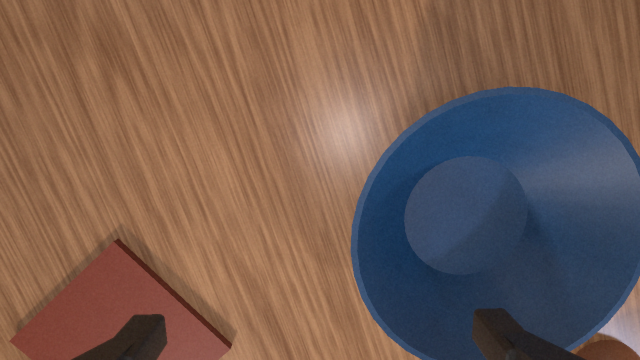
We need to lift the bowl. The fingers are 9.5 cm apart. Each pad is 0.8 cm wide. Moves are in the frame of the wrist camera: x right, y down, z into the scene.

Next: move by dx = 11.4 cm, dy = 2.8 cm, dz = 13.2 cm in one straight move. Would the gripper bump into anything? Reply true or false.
true
